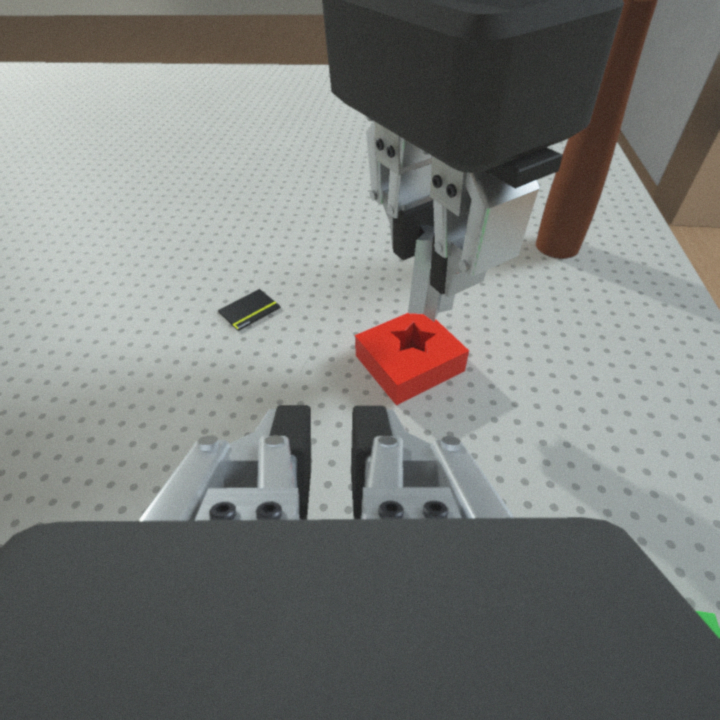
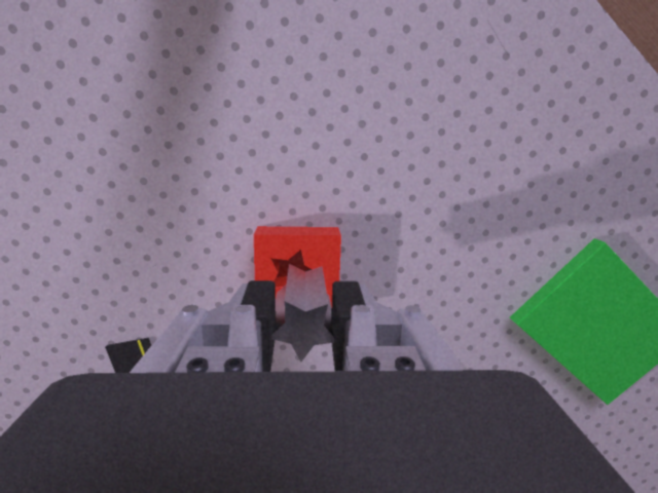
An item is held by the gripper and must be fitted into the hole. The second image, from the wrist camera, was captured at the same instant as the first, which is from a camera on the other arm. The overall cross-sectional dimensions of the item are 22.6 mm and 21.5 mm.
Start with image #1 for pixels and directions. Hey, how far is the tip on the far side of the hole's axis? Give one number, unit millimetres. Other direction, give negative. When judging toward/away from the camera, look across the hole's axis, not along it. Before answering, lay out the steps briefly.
Image #1: tip at [428, 306], hole at [413, 337]
Image #2: tip at [303, 286], hole at [292, 273]
Let g be the gap along the axis, d the offset away from image #1's camera, and s the offset to the right in image #1
s ≈ 6.3 mm
In image #1 it looks 16.1 mm out along the axis: 0.72 g + 0.69 d - 0.01 s = 16.1
In image #2 it looks 5.1 mm out along the axis: 0.36 g - 0.53 d - 0.77 s = 5.1
Solving: g = 24.5 mm, d = -2.1 mm
=> -2.1
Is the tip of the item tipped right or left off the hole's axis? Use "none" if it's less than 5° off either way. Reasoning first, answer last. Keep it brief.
Tip at [428, 306]
10 mm back along its center line: [430, 290]
If it were straight, that would be at [429, 290]
The difference has a component of 0.9 px right
At about 2.08 px/mm, that's 0.9 / 2.08 = 0.4 mm
Its rear end leans asin(0.4 / 10) = 2° that way, so its tip points left
=> none
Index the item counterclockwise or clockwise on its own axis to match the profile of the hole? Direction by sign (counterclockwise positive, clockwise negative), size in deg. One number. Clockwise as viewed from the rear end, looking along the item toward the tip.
22
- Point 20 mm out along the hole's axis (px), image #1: [415, 309]
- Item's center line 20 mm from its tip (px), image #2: [303, 304]
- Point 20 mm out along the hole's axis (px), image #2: [291, 289]
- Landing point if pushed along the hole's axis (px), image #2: [304, 266]
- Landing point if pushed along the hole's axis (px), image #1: [424, 341]
